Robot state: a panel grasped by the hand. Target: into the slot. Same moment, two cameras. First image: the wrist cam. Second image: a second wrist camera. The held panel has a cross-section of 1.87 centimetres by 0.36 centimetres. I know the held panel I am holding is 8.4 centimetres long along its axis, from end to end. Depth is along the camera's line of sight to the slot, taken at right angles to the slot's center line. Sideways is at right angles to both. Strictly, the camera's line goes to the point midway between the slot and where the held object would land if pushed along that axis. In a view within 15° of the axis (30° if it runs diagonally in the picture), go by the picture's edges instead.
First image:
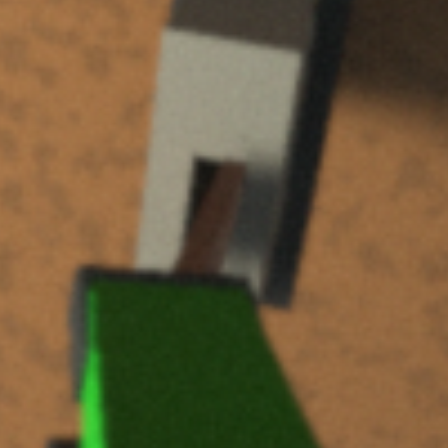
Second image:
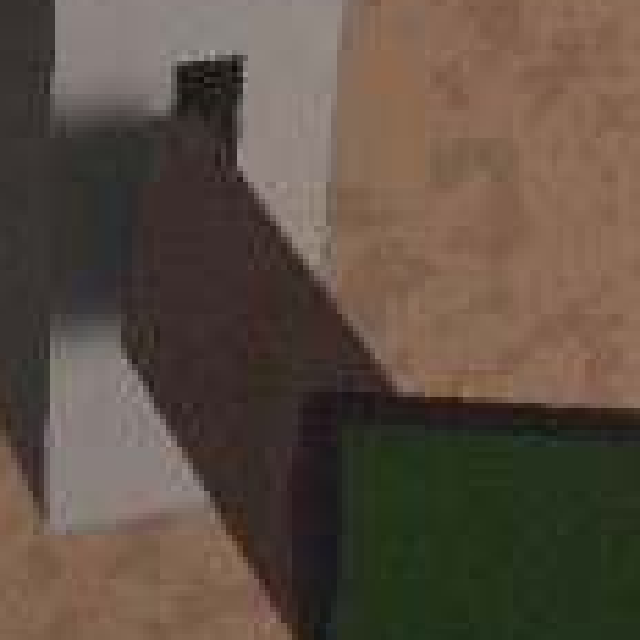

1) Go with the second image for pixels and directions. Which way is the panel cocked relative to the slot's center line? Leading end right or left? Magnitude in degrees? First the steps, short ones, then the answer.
Leading end at [157, 231]
20 mm back along its center line: [272, 410]
If it were straight, that would be at [261, 410]
The difference has a component of 9.0 px right
At about 16.42 px/mm, that's 9.0 / 16.42 = 0.5 mm
Its back end leans asin(0.5 / 20) = 1° that way, so its leading end points left
Final answer: 1° left
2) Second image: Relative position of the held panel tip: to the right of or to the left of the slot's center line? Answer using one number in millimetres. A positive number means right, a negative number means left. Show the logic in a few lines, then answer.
Leading end at [157, 231], slot at [202, 186]
Gap along the axis ≈ 1.5 mm
Pushed straight in, it lands at [150, 219]
Its miss has a component of 61.3 px left
Scale that way ≈ 14.67 px/mm
Offset = 61.3 / 14.67 = 4.2 mm
Final answer: -4.2
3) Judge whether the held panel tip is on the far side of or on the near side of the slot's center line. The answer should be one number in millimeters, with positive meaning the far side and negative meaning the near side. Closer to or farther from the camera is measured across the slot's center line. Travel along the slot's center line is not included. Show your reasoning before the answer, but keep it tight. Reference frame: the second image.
The second image: leading end at [157, 231], slot at [202, 186]
The first image: leading end at [224, 213], slot at [201, 214]
Let g be the gap along the axis, d the offset away from the second image's camera, and s the offset to the right in the second image
s ≈ -4.2 mm
In the second image it looks 1.1 mm out along the axis: 0.62 g + 0.78 d + 0.02 s = 1.1
In the first image it looks -1.5 mm out along the axis: 0.54 g - 0.66 d + 0.52 s = -1.5
Solving: g = 1.6 mm, d = 0.3 mm
Final answer: 0.3
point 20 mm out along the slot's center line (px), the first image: [172, 288]
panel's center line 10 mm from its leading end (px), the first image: [209, 247]
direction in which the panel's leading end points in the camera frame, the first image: [0.32, -0.32, 0.89]
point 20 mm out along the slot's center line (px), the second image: [310, 358]
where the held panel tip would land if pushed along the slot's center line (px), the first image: [226, 207]
